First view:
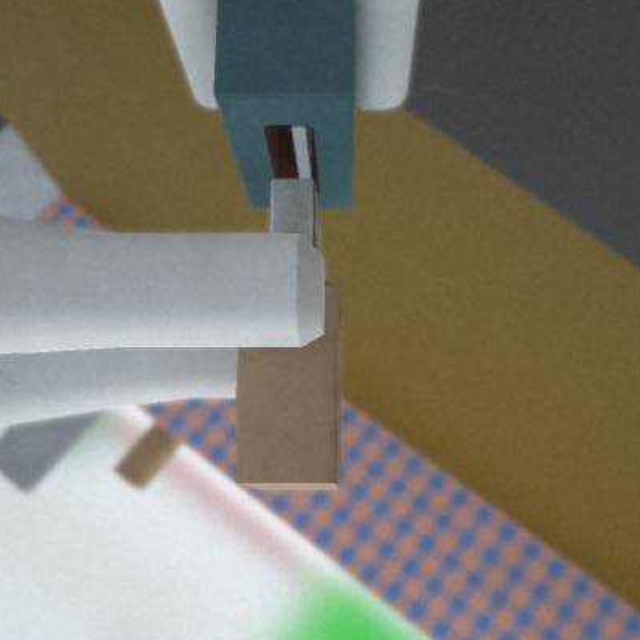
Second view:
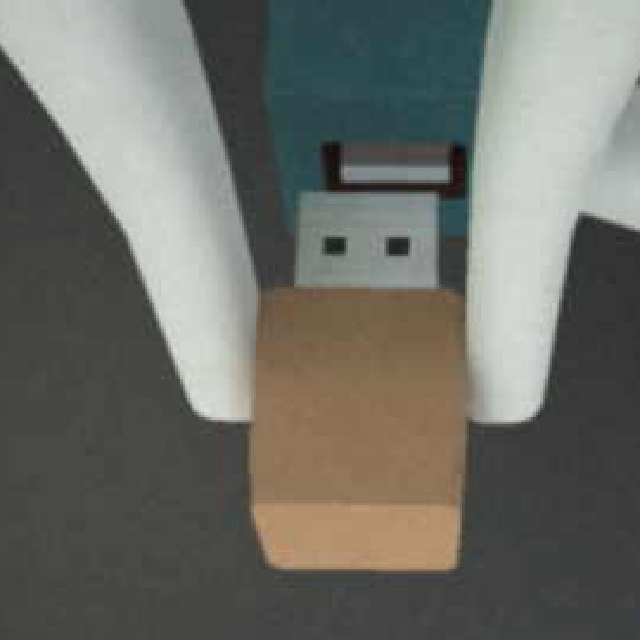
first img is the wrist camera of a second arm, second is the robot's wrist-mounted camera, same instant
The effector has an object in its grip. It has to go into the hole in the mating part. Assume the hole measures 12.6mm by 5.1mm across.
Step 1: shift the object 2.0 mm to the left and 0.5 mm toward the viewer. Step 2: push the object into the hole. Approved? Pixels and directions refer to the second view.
No. That move goes the wrong way. Shift the object 2.0 mm to the right and 0.5 mm toward the viewer. Then push it straight in.
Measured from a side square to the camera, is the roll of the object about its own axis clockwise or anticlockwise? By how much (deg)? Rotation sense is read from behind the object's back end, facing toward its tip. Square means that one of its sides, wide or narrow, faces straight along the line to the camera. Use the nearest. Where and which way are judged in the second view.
6° anticlockwise
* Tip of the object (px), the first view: (298, 207)
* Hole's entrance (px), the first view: (294, 162)
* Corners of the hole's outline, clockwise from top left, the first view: (262, 125), (313, 125), (319, 192), (278, 192)
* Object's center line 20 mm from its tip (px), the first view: (295, 380)
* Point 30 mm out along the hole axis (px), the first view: (289, 431)
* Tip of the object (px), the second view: (370, 214)
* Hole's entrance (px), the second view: (394, 171)
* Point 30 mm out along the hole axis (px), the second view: (386, 474)
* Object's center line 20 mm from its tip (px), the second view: (363, 414)
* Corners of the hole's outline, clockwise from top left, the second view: (319, 142), (467, 143), (465, 198), (326, 197)
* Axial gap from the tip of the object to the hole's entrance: 4.2 mm
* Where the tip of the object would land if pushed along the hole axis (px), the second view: (371, 175)
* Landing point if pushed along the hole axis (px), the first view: (298, 172)
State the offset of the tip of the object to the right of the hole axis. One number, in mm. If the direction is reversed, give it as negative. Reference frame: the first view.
0.6
